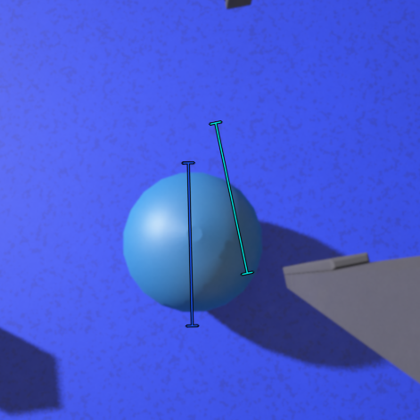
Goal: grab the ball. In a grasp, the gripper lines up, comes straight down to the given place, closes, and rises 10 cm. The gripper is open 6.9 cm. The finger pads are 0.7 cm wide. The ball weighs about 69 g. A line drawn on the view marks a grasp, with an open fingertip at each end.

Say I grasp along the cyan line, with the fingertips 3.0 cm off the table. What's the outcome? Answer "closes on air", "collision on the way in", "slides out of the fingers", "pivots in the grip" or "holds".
collision on the way in
